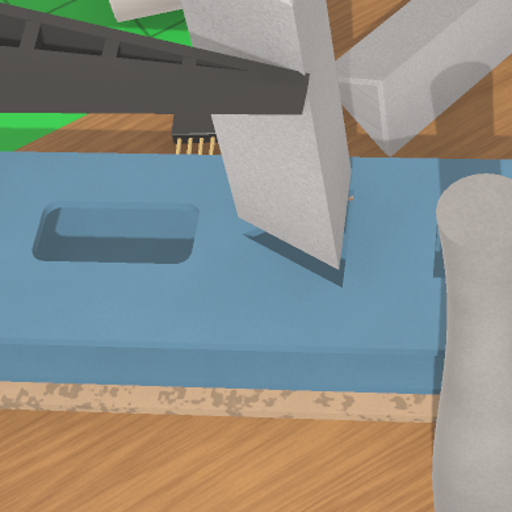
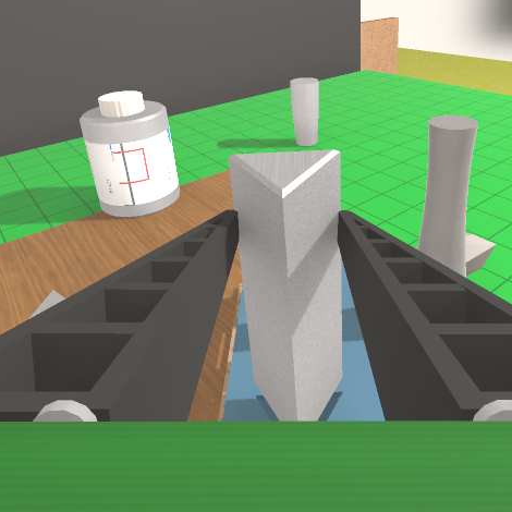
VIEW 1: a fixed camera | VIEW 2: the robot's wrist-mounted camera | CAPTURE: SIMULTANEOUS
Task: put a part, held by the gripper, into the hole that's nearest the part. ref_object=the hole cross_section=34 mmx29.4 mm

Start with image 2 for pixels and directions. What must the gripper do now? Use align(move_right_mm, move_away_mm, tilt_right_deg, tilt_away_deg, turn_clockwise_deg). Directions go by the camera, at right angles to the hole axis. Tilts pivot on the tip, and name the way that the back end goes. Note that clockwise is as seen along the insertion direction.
align(0.0, 0.0, 0, 0, 0)
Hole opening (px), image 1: [312, 235]
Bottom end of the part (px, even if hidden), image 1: [309, 221]
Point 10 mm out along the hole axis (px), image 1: [308, 213]
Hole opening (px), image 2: [299, 415]
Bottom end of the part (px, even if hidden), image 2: [298, 403]
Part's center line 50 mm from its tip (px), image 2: [291, 291]
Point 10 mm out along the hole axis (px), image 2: [298, 396]
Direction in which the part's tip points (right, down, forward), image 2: [0.05, 0.91, 0.41]
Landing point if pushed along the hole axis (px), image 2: [299, 415]
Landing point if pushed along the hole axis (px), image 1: [312, 235]
